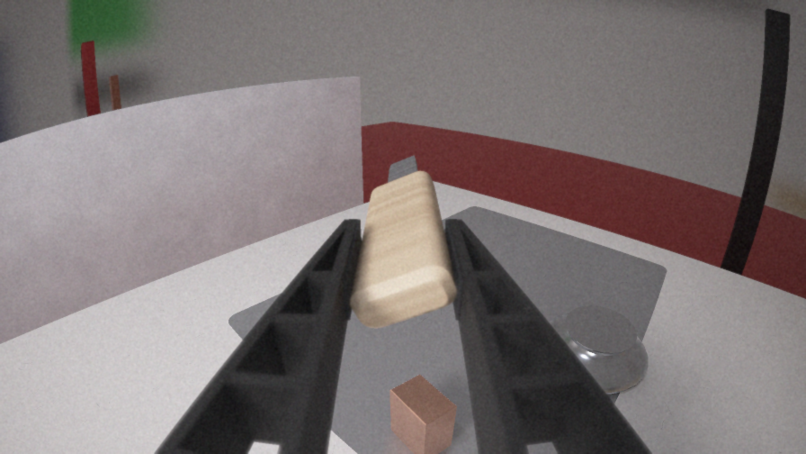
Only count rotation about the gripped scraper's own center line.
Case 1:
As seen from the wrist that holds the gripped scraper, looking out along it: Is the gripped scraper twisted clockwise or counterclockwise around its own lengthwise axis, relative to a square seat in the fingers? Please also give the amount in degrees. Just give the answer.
Counterclockwise, 23°
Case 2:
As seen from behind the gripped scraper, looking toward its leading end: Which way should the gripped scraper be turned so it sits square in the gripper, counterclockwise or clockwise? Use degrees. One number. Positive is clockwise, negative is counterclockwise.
23
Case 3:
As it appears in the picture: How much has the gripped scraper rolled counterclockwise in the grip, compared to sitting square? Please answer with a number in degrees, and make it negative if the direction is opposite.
23
